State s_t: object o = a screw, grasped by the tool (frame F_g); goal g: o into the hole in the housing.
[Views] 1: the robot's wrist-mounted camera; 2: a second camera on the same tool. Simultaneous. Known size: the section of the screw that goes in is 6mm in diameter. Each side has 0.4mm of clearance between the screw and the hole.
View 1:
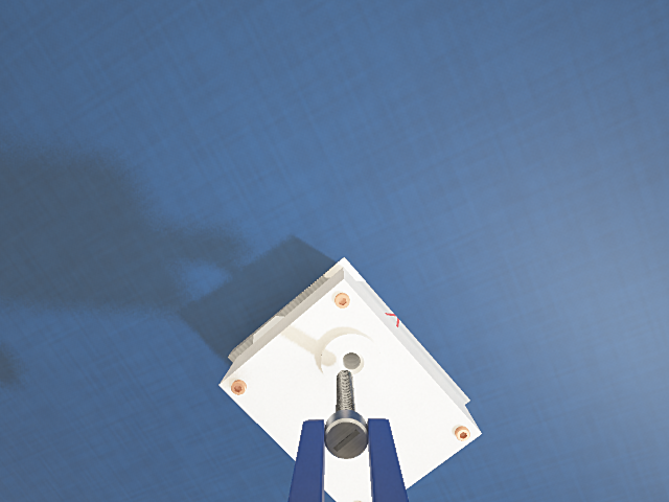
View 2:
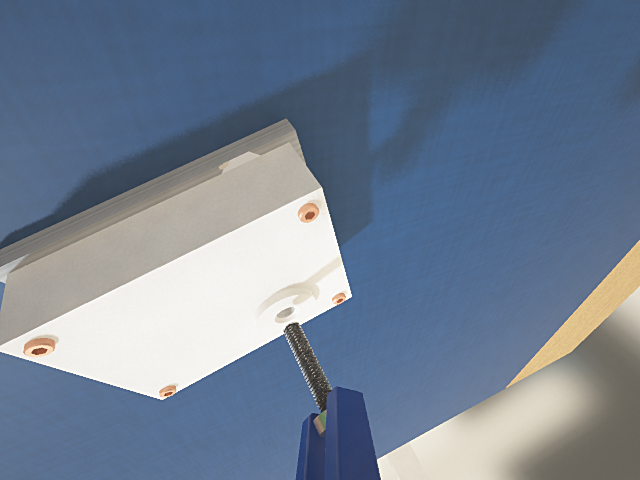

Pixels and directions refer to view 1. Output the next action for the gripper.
Tilt the screw's tail end 2.2° farther from the camera, pivoting on its tip. Move the screw 2.6 mm right and 2.2 mm closer to the camera. Then push it straight in.
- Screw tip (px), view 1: (344, 377)
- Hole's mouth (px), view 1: (351, 362)
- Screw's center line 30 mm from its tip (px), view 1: (346, 433)
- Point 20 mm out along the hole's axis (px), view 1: (353, 394)
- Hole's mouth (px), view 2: (287, 315)
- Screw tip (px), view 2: (290, 326)
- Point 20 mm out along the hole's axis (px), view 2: (310, 367)
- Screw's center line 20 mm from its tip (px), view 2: (318, 383)
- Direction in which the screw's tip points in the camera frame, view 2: [-0.46, -0.69, 0.56]
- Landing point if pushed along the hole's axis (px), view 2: (284, 311)
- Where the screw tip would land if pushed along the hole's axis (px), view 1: (344, 368)
